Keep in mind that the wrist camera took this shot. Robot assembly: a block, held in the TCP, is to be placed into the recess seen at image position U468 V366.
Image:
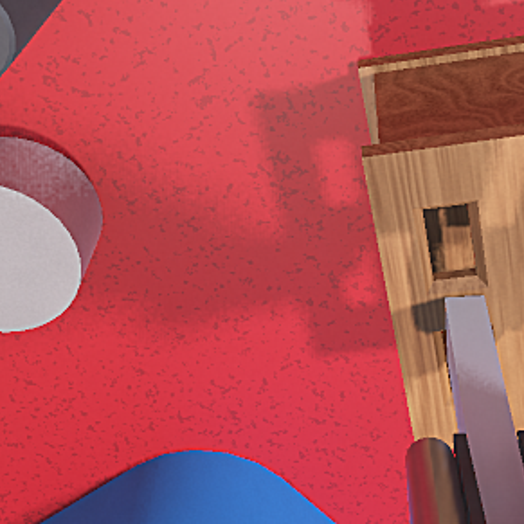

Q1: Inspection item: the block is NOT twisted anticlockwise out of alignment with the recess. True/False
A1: True
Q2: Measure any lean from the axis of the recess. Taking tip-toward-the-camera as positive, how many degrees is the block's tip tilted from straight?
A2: -2.4 degrees
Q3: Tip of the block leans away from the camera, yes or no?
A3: Yes
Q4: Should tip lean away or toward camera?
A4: toward
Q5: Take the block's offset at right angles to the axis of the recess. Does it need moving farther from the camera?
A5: Yes.
